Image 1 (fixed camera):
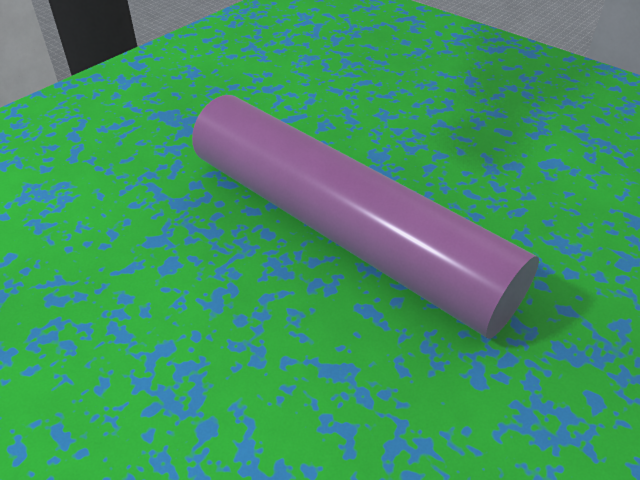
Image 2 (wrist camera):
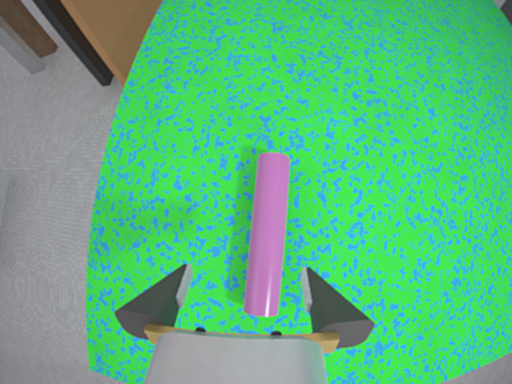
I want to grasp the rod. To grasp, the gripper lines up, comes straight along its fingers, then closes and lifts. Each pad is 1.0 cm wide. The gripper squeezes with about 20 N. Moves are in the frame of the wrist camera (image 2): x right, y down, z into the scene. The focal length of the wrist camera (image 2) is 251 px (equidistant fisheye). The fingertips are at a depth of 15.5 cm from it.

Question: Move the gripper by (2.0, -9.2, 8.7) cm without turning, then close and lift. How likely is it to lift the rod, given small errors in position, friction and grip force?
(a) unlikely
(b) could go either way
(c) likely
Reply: a
